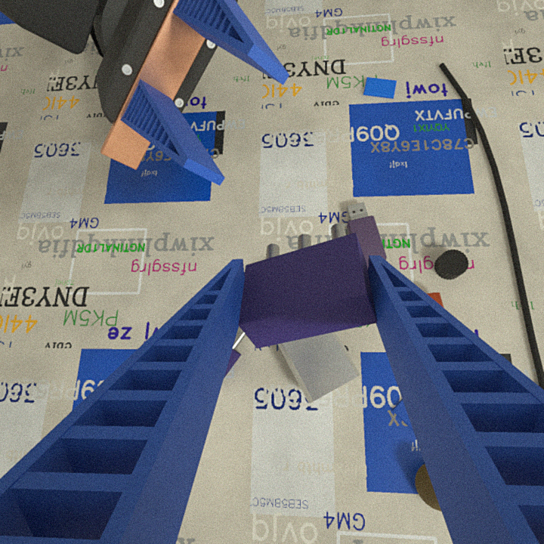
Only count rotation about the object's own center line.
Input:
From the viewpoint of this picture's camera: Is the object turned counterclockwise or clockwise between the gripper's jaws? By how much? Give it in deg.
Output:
Counterclockwise, 19°
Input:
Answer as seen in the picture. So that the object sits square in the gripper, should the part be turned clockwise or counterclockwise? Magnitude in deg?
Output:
Clockwise, 19°
